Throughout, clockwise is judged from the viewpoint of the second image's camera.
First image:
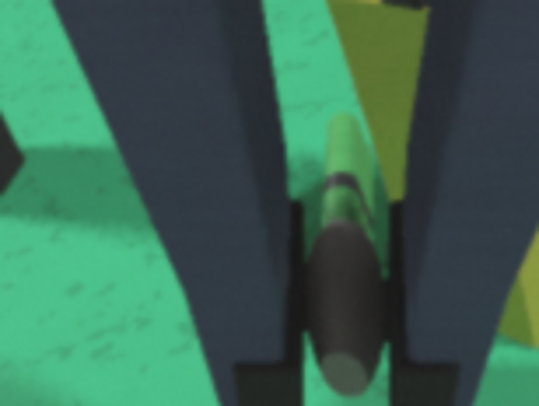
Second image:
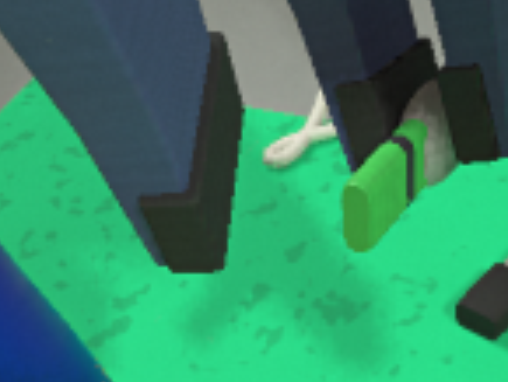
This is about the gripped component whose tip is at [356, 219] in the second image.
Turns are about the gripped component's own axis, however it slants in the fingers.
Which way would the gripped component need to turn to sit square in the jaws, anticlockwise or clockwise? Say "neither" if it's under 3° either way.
anticlockwise

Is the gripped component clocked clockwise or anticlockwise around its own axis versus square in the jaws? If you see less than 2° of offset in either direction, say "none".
clockwise
